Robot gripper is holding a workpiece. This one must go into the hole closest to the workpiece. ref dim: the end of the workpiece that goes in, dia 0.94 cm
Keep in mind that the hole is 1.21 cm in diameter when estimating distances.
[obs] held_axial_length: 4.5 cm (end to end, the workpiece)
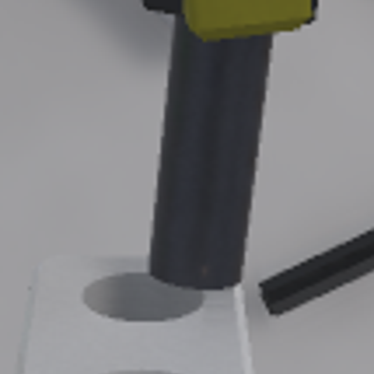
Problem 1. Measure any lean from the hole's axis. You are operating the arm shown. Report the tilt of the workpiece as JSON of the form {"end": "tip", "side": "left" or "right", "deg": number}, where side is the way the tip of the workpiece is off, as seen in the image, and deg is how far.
{"end": "tip", "side": "left", "deg": 4.5}

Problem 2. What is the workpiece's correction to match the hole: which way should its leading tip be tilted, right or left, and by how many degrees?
Right, 4.5 degrees

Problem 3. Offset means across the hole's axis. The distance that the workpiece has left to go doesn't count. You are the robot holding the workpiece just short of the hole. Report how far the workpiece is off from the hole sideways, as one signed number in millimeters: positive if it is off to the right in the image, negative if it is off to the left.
+5 mm

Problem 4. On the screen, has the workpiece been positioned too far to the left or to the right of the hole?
It has been positioned too far to the right.

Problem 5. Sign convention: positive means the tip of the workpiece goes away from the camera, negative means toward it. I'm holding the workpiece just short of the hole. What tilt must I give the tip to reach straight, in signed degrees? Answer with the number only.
4.6

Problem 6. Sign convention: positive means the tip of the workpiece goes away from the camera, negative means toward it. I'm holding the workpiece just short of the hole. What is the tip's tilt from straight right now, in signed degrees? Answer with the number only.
-4.6

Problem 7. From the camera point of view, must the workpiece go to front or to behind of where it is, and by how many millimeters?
To front, 2 mm
